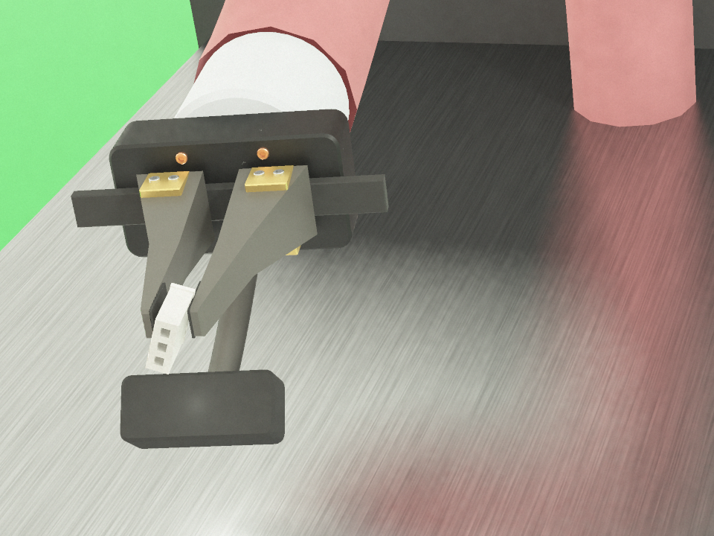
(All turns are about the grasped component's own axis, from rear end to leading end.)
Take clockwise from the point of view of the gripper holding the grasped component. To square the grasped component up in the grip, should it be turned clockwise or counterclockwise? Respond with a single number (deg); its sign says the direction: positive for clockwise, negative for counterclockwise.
20
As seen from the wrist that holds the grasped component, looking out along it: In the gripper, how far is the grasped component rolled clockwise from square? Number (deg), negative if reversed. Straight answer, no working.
-20
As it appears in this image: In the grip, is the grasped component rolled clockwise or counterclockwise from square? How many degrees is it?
clockwise, 20°
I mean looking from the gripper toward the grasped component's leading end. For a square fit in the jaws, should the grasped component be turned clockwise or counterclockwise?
clockwise
